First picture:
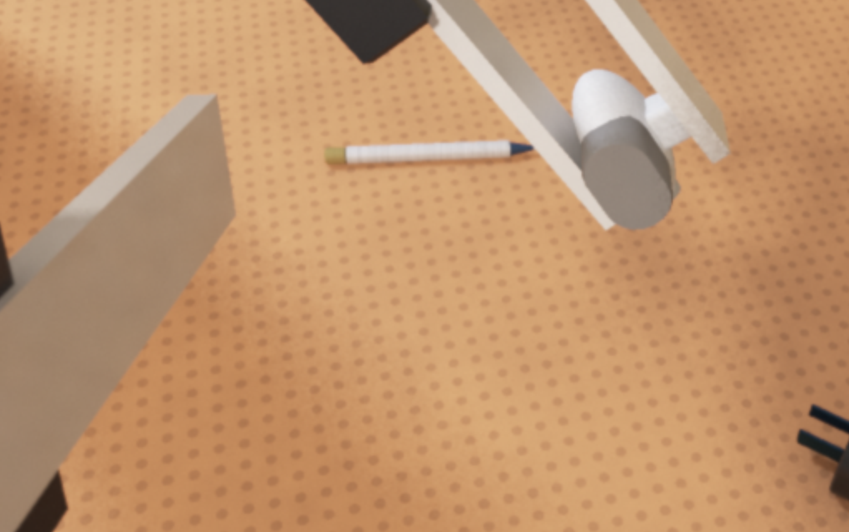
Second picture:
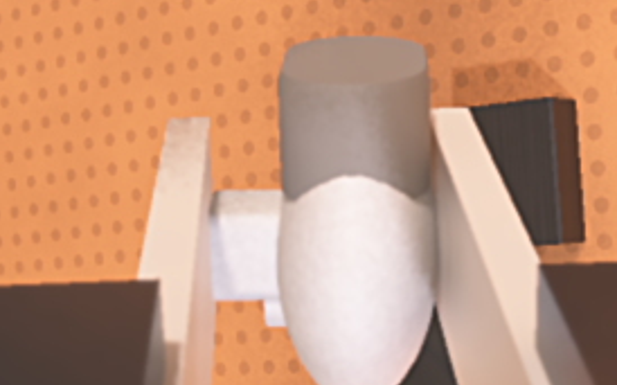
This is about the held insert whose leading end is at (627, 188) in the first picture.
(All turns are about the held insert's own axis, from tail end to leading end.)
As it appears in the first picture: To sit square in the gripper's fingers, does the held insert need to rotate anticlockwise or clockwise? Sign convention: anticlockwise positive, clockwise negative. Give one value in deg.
5
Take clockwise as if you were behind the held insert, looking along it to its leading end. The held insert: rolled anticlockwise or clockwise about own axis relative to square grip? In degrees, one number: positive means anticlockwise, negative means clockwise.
5
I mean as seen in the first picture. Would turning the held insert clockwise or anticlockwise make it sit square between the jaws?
anticlockwise
